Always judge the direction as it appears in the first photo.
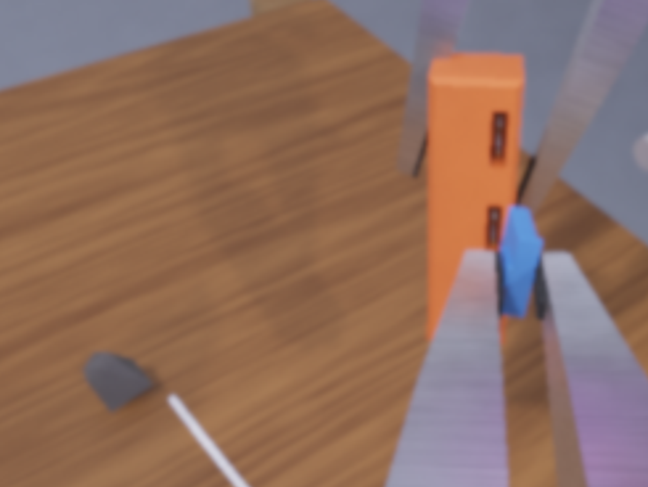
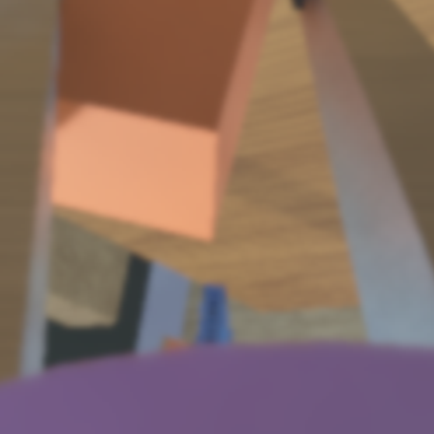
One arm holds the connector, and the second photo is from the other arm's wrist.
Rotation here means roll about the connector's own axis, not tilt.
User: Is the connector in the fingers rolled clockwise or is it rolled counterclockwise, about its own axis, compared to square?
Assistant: clockwise
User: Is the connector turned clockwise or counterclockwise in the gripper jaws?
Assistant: clockwise
